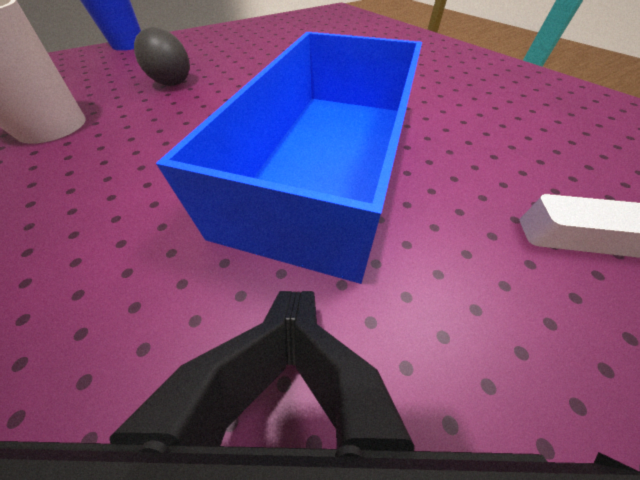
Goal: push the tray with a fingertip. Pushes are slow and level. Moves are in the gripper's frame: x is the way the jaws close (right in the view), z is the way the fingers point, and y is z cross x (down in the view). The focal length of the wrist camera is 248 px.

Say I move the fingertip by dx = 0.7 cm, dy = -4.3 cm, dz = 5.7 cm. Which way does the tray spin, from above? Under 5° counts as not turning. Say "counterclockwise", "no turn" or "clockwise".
no turn
